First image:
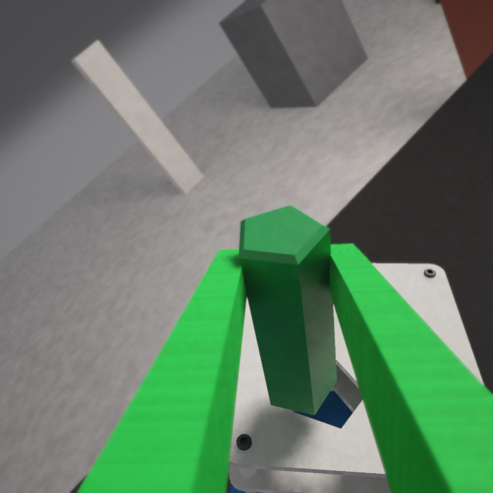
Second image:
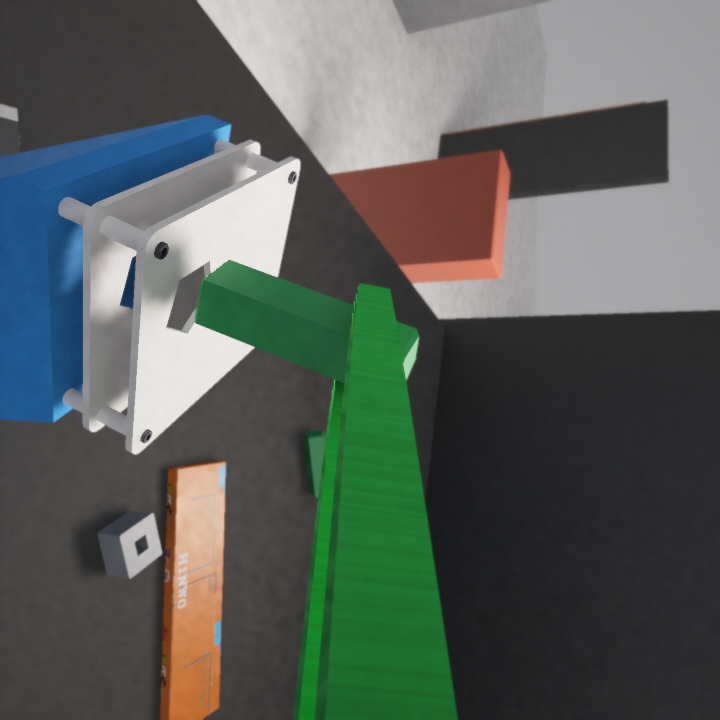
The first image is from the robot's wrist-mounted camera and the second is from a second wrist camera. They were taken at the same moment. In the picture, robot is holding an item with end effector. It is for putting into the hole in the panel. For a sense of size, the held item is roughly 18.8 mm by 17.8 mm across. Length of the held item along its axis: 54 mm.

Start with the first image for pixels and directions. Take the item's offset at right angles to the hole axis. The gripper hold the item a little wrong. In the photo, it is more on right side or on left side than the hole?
Left side
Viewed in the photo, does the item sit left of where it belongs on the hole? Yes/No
Yes
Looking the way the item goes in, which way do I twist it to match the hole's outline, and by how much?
Clockwise, 5°
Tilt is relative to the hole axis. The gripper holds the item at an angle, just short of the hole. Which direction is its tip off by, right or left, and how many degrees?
Right, 4 degrees
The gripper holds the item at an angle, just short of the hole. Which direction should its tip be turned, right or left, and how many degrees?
Left, 4 degrees
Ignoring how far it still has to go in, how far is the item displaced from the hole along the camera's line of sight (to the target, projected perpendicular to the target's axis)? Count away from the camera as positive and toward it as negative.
-4 mm
